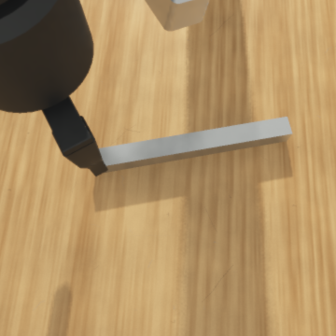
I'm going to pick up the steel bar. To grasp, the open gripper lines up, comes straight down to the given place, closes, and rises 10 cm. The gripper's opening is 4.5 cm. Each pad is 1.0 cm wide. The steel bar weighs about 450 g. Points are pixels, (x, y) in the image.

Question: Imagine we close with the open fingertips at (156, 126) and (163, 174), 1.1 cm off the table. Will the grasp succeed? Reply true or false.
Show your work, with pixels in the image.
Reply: Way in: clear.
The fingers overlap it by 0.9 cm from their tips.
Width at the pads: 1.6 cm
Once gripped, the pads press on it head-on.
Weight: about 450 g
Center of mass: (193, 145), 3.0 cm horizontally from the middle of where it's gripped
The pads can hold that.
Answer: true
